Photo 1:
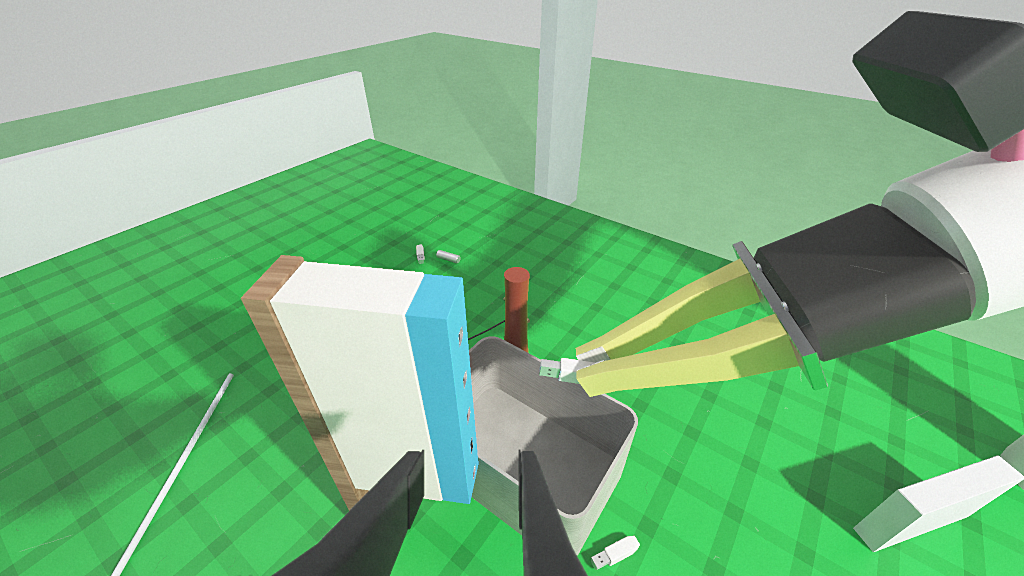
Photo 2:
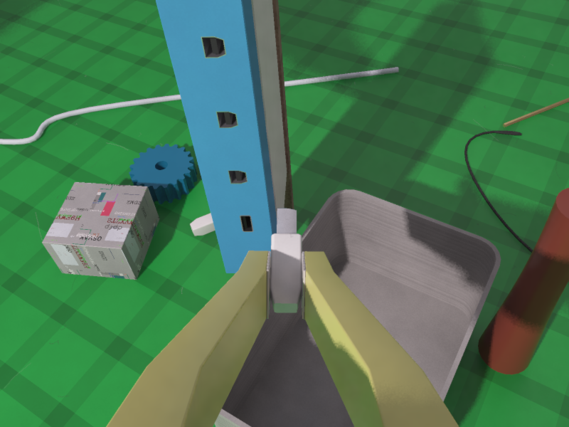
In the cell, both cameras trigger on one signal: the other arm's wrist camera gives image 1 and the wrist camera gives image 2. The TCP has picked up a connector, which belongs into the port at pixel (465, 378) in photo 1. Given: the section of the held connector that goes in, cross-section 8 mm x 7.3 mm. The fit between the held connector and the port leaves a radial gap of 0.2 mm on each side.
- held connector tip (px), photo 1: (540, 366)
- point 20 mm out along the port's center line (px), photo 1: (500, 383)
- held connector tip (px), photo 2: (286, 214)
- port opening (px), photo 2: (227, 119)
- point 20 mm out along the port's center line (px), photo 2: (220, 152)
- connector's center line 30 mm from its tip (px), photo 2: (285, 284)
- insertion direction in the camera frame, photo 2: [0.06, -0.76, 0.65]
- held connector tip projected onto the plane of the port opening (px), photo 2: (292, 142)
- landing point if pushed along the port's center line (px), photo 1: (475, 359)
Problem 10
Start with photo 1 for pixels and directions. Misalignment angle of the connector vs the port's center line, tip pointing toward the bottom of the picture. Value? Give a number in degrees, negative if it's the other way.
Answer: -2
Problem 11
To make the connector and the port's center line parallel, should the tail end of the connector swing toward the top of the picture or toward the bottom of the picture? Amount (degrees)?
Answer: up, 2°
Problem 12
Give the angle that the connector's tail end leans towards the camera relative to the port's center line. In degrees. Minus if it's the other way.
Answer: -6
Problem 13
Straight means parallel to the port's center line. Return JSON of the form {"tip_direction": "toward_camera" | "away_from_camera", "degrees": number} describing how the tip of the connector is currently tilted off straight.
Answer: {"tip_direction": "toward_camera", "degrees": 6}
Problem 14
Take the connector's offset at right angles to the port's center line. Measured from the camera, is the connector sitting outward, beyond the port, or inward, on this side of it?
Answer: Outward
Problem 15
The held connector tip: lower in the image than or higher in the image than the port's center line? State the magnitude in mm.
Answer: higher, 12.1 mm
